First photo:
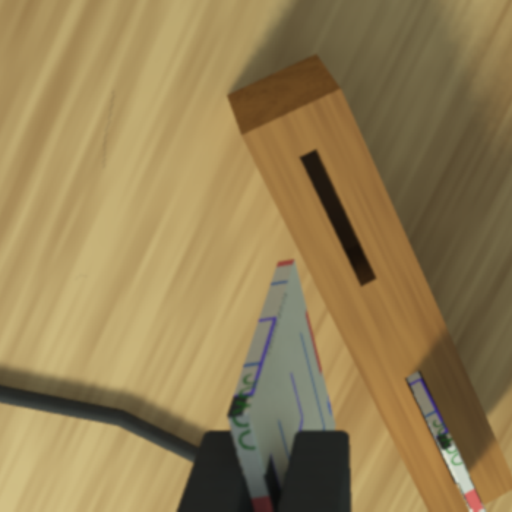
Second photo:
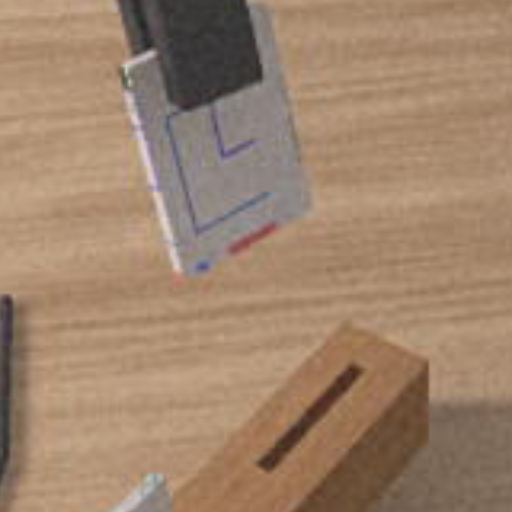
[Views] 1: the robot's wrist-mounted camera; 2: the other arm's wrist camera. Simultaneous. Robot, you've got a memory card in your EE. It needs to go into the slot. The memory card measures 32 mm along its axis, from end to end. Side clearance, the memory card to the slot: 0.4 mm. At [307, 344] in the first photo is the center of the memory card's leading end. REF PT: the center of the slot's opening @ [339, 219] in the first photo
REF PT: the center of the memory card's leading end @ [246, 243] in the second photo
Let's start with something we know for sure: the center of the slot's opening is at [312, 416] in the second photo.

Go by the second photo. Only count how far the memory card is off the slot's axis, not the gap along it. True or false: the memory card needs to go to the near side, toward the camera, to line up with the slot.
True
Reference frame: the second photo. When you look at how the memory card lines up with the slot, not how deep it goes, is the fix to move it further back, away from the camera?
No
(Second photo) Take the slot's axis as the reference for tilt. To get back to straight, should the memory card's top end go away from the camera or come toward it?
Toward
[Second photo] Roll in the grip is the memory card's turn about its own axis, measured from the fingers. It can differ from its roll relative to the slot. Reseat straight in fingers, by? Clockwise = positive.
+10°
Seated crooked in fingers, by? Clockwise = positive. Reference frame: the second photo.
-10°
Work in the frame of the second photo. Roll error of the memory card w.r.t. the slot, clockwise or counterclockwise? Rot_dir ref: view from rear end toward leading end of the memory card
Clockwise
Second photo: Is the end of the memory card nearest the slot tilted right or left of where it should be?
right
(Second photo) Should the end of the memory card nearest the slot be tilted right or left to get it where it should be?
left
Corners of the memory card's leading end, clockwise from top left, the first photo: [278, 260], [294, 258], [335, 423], [319, 426]
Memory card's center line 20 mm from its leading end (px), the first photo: [284, 443]
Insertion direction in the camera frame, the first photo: [-0.30, -0.29, 0.91]
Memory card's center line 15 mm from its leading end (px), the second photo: [223, 148]
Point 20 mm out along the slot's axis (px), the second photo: [304, 323]
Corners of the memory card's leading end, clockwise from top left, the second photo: [176, 279], [304, 206], [314, 209], [185, 283]
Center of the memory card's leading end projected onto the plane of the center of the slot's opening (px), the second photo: [262, 381]
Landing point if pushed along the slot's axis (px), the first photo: [272, 244]
